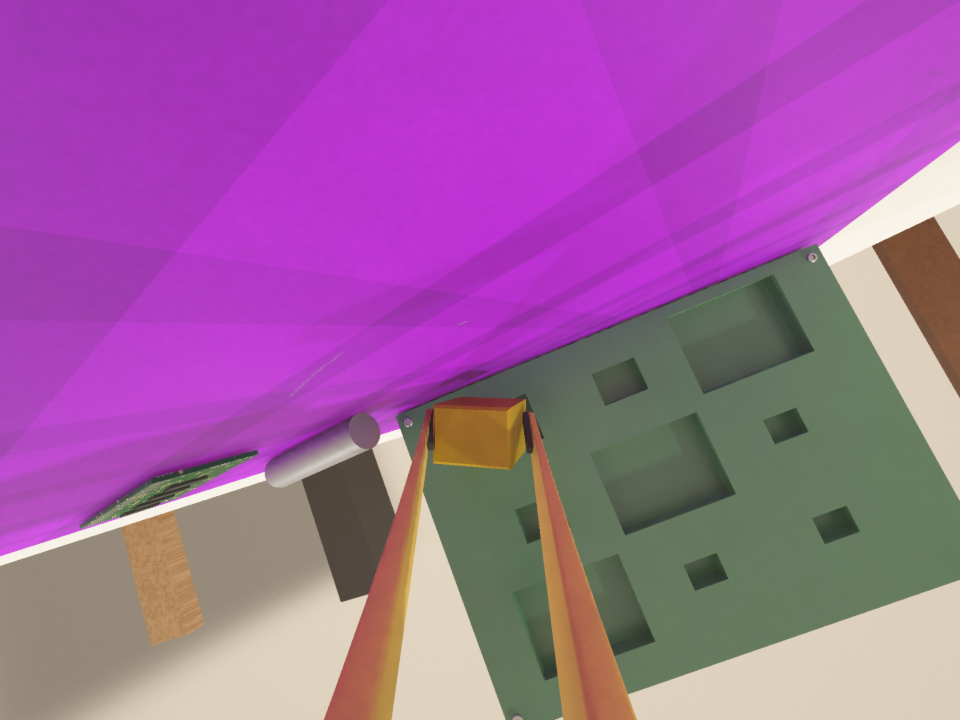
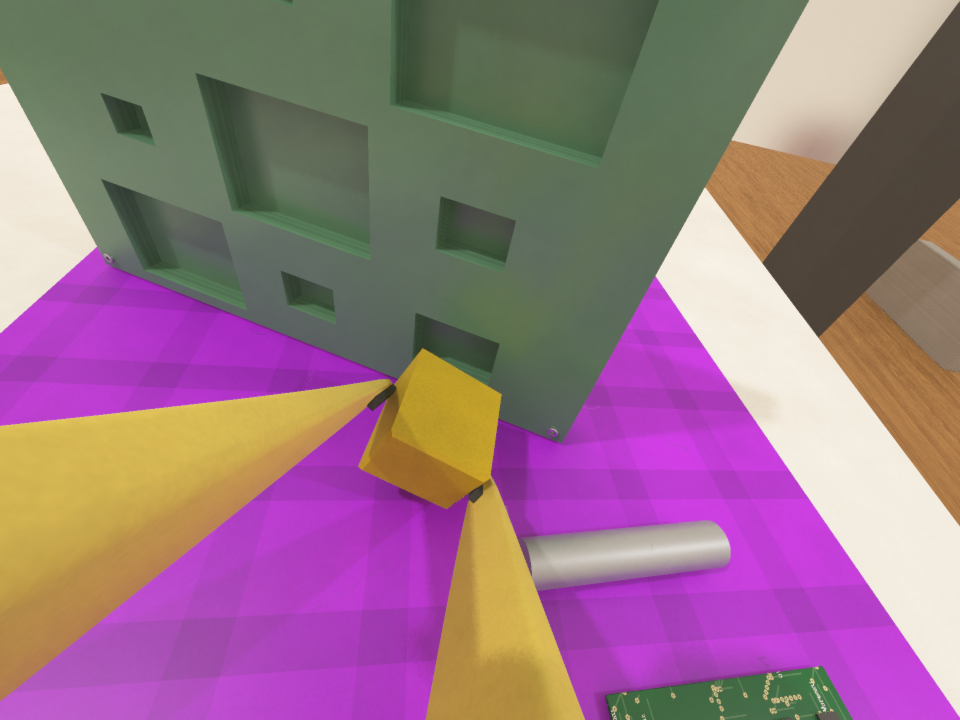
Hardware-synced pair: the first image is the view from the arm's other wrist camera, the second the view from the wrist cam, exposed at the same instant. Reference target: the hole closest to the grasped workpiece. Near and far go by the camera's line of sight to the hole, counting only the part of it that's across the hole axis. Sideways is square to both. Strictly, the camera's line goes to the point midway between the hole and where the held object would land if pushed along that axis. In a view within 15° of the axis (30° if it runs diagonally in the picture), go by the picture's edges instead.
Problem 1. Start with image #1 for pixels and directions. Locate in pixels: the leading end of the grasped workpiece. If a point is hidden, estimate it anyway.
[492, 422]

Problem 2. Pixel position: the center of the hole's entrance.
[505, 427]

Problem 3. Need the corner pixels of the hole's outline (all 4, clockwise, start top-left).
[467, 416], [525, 393], [544, 438], [484, 461]

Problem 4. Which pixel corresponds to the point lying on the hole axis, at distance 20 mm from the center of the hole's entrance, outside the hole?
[502, 429]

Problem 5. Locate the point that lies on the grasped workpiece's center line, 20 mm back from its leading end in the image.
[481, 429]

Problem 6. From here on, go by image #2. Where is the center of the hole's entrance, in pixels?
[452, 352]

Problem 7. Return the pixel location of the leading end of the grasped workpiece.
[446, 388]

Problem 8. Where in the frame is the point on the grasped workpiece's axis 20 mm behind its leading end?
[433, 432]

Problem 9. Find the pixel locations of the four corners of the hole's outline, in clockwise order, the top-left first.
[415, 312], [499, 343], [487, 389], [411, 360]

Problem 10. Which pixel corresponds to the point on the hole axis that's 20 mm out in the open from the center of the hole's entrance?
[430, 388]

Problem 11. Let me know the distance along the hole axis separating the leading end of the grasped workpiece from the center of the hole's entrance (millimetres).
13.2 mm

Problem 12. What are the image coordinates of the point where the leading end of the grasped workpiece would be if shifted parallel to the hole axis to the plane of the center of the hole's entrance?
[460, 364]

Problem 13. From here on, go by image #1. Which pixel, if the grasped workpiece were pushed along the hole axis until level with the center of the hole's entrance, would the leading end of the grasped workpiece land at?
[495, 421]

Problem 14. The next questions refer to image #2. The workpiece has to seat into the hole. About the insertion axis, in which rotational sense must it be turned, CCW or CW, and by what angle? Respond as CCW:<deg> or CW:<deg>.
CCW:23

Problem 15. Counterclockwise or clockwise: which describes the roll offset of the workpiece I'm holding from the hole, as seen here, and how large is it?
Clockwise, 23°.

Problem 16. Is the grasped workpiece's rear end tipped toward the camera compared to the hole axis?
Yes

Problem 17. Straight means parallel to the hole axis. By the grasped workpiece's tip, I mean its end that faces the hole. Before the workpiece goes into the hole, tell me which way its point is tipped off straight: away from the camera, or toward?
Away

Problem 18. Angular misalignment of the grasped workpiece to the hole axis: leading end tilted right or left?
Left

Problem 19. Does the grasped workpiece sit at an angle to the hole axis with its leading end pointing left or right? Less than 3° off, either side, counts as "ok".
Left

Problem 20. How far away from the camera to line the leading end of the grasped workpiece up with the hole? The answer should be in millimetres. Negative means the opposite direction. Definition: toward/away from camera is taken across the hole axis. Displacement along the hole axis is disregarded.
-3.6

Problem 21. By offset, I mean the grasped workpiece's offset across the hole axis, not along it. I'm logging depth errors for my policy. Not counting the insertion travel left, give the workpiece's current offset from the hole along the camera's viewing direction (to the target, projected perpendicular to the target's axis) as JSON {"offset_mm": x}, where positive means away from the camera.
{"offset_mm": 3.6}
